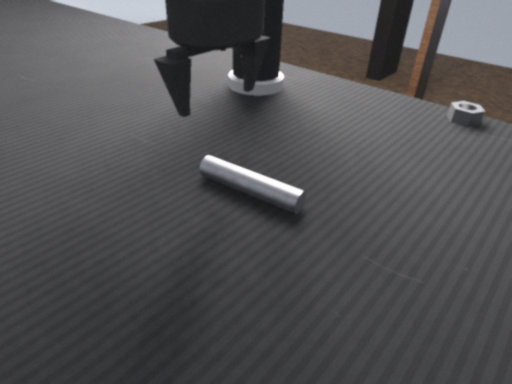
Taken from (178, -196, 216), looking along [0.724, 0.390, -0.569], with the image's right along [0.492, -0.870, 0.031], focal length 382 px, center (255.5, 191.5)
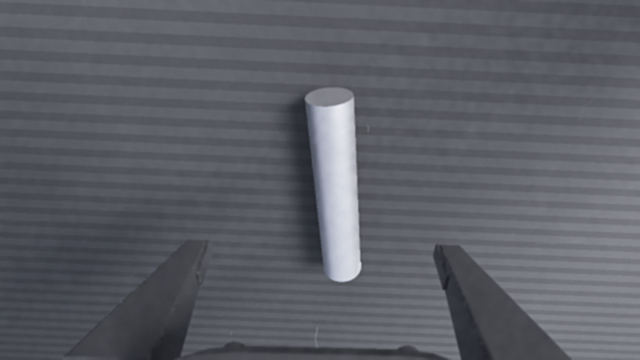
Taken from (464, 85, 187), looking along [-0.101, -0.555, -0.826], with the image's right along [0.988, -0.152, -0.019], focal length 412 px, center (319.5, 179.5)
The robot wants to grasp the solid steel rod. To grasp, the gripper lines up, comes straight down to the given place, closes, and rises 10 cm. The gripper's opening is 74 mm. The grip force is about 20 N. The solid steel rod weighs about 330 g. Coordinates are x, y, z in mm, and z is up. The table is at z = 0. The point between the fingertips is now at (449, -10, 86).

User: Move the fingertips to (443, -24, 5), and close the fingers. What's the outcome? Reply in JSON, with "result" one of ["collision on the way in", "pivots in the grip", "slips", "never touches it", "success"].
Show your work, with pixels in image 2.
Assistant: Open fingertips: (247, 158) and (390, 160)
Their height above the table: 5 mm
Way in: clear.
The fingers overlap it by 17 mm from their tips.
Width at the pads: 22 mm
Once gripped, the pads press on it about 10° from head-on.
Weight: about 330 g
Center of mass: (336, 194), 18 mm horizontally from the middle of where it's gripped
The pads can hold that.
Answer: {"result": "success"}

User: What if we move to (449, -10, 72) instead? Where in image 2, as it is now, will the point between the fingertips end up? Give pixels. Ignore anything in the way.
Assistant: (323, 219)

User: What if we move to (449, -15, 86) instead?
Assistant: (325, 259)

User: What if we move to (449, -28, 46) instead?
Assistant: (330, 213)

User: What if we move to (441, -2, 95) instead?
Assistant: (296, 251)

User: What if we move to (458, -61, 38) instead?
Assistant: (359, 252)

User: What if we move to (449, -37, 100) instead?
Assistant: (334, 333)
